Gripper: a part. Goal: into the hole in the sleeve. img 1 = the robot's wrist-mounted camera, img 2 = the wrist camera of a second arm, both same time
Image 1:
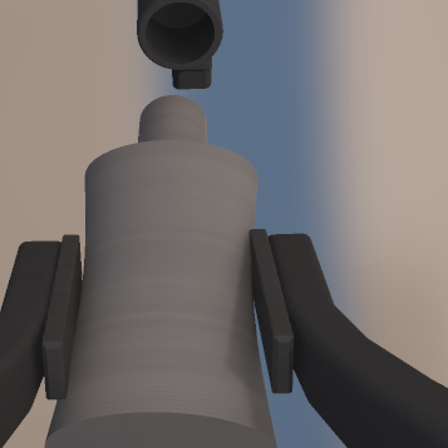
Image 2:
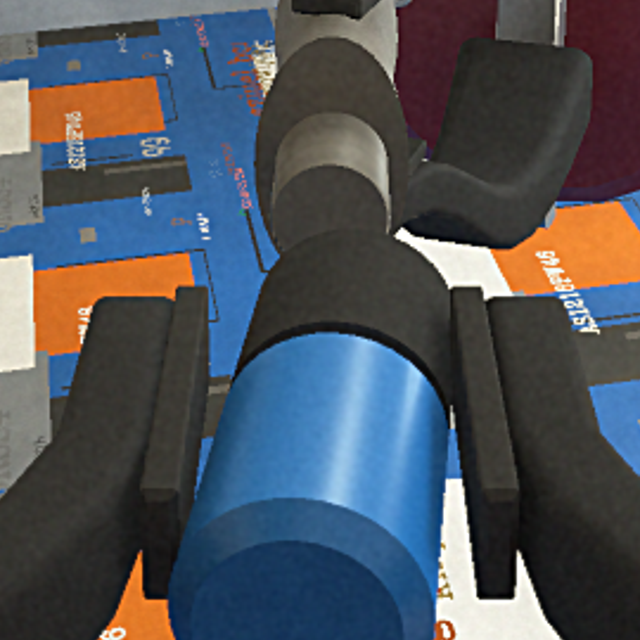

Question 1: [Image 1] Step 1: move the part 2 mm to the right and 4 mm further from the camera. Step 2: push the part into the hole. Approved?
Not yet. That move goes the wrong way. Tilt the part's tail end 3° to the right and 5° nearer to the camera, pivoting on its tip. Move the part 2 mm to the right and 4 mm nearer to the camera. Then guide it straight in.
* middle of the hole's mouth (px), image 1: [180, 33]
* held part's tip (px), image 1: [173, 120]
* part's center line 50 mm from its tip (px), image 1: [162, 403]
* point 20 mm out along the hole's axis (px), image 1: [184, 95]
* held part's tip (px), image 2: [329, 219]
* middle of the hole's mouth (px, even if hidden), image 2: [356, 317]
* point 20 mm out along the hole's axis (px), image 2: [378, 204]
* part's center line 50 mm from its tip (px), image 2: [335, 52]
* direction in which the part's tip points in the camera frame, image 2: [-0.01, 0.28, -0.96]
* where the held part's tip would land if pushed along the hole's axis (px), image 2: [300, 336]
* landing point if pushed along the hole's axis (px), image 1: [170, 55]
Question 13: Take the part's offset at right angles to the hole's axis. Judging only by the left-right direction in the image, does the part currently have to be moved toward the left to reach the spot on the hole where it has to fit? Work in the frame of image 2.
No
